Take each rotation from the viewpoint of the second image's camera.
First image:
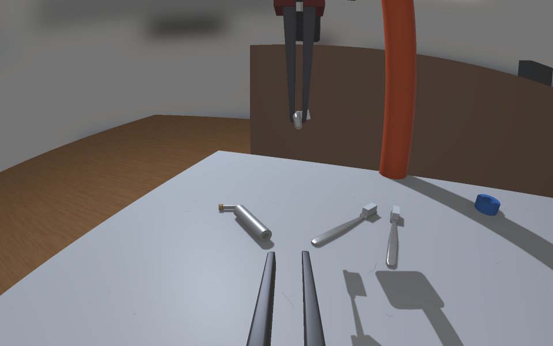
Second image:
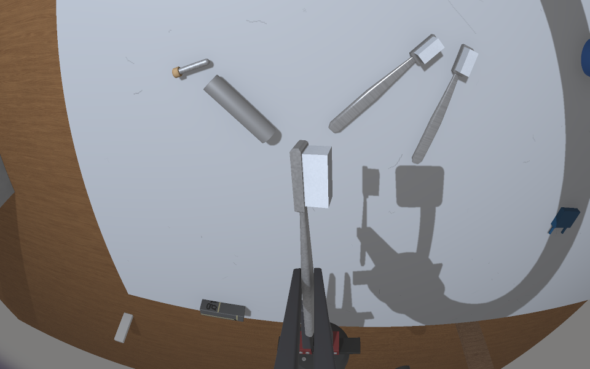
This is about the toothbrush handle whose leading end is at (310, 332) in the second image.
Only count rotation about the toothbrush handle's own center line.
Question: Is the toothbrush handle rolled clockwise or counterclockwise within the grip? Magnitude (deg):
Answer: clockwise, 13°
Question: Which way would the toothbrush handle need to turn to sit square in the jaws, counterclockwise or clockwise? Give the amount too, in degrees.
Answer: counterclockwise, 13°
